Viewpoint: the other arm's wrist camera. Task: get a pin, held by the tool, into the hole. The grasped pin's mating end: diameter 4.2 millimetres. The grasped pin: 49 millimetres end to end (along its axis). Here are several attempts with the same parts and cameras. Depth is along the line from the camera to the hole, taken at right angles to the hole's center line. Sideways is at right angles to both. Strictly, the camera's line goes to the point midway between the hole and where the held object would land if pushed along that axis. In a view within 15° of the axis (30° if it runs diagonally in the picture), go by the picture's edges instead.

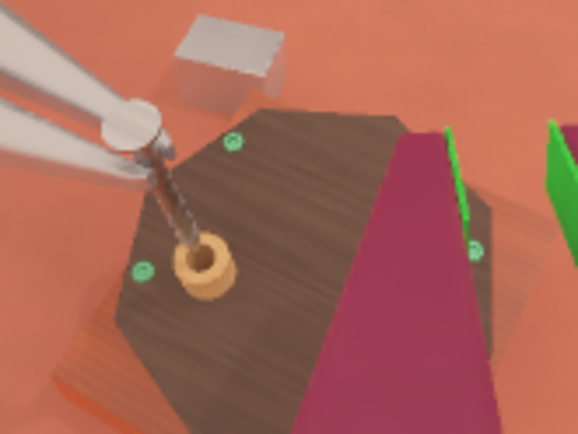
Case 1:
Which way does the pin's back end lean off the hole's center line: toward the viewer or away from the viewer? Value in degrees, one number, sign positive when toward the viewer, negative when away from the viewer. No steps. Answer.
0

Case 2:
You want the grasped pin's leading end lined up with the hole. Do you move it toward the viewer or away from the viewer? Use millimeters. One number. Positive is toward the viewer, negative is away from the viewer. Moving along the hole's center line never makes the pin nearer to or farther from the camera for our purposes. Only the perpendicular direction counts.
0.0

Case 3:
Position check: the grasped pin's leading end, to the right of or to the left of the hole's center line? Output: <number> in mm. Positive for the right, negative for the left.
0.0
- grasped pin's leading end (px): x=197, y=251
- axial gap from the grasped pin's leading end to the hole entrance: 3.6 mm

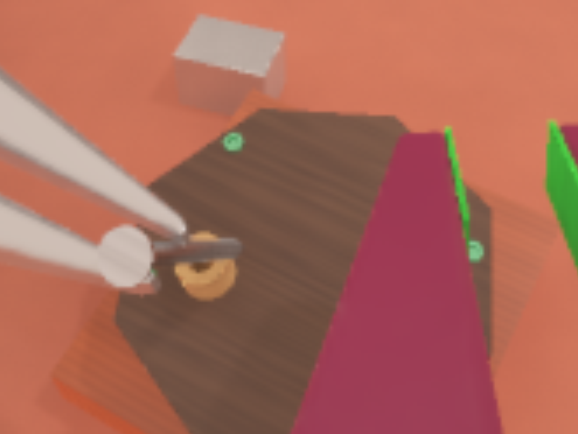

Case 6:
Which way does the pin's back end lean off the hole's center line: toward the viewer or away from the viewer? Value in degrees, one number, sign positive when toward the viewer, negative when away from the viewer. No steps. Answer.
18

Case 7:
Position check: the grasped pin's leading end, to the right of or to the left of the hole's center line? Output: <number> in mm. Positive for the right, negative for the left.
9.0
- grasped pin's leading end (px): x=242, y=247
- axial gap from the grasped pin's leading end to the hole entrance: 1.1 mm

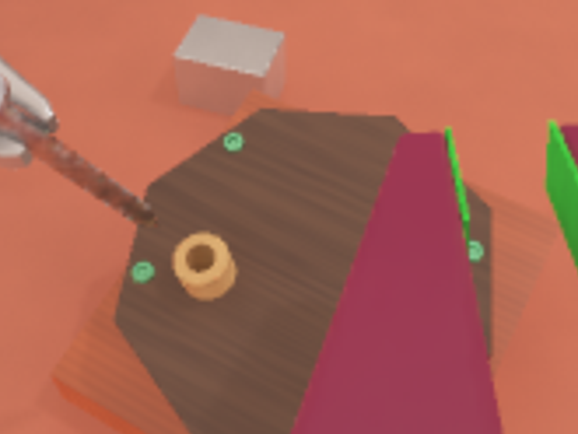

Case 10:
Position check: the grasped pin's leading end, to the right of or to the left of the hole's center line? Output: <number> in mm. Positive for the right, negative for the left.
-4.3
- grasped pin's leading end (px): x=157, y=225
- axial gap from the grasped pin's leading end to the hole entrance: 20.6 mm

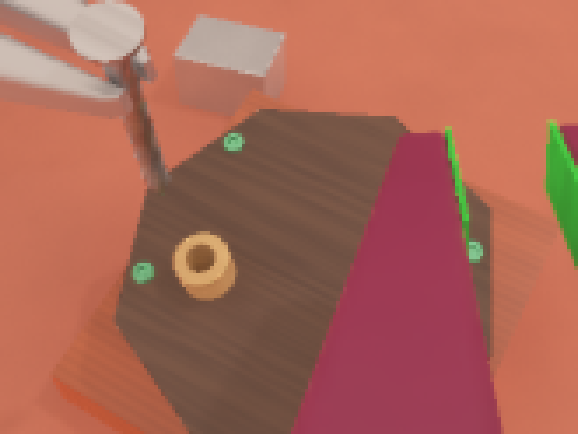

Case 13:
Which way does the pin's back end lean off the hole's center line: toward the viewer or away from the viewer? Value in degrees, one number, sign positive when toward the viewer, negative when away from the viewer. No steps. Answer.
6

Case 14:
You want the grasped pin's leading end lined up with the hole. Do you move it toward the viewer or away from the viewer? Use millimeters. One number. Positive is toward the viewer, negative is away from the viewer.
1.2

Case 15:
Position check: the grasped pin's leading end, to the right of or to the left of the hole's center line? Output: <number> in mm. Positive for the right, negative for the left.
-0.8
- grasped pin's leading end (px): x=162, y=194
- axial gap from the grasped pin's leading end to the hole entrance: 28.3 mm

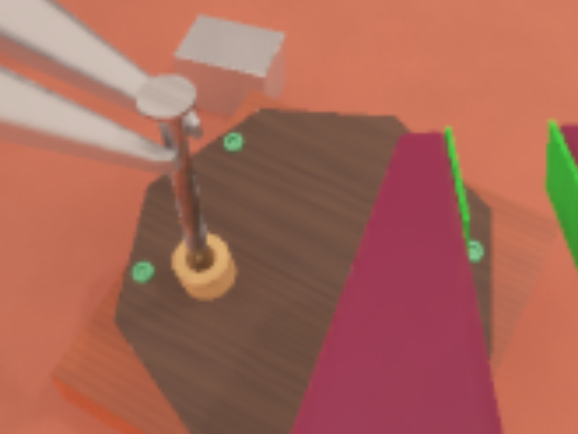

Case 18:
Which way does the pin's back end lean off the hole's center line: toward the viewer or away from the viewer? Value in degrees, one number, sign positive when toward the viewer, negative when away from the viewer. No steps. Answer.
-5

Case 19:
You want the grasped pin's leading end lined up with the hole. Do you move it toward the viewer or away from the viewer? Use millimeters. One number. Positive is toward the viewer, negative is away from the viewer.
-3.1
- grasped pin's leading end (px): x=200, y=260
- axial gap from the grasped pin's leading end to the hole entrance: 5.3 mm

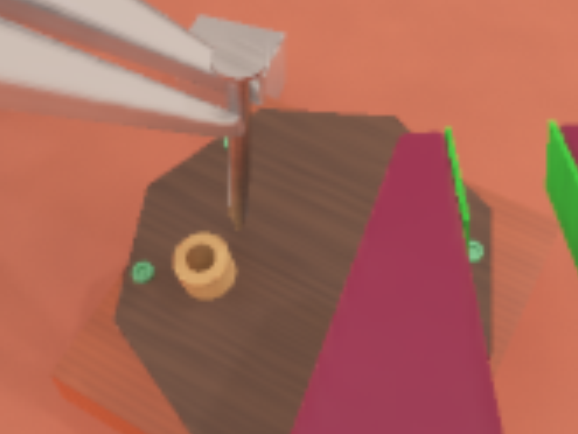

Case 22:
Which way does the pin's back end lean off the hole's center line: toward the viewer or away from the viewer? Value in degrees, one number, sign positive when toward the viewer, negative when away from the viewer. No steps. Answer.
-5

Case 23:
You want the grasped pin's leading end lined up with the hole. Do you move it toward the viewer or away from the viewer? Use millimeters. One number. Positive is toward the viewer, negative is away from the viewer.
1.1

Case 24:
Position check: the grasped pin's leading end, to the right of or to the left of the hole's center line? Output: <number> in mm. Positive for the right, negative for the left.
9.9
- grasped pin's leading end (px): x=238, y=228
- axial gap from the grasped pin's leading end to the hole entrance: 2.9 mm

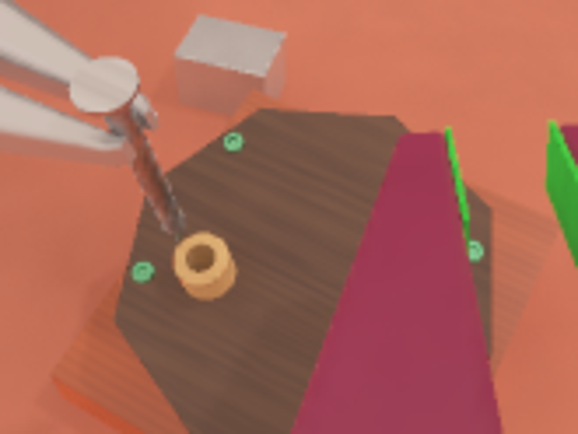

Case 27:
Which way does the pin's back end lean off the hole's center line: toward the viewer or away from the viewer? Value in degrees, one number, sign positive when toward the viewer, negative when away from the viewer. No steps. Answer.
-1

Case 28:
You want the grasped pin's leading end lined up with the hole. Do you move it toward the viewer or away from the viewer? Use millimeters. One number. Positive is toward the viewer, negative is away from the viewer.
-4.4
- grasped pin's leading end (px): x=182, y=239
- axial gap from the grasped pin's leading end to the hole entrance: 19.4 mm

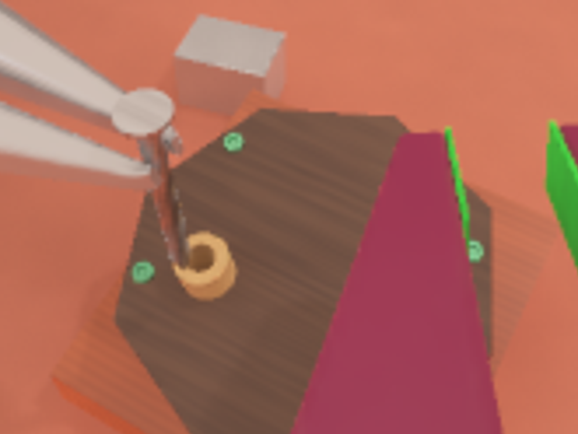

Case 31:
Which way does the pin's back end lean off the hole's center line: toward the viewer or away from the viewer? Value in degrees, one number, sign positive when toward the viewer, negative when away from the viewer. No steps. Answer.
-4

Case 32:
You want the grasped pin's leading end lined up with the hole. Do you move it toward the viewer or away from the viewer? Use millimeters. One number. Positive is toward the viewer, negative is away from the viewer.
-3.6

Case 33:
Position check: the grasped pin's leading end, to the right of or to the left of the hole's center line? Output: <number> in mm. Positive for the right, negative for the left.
-4.0
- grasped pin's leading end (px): x=184, y=269
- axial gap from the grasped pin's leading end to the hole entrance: 6.0 mm
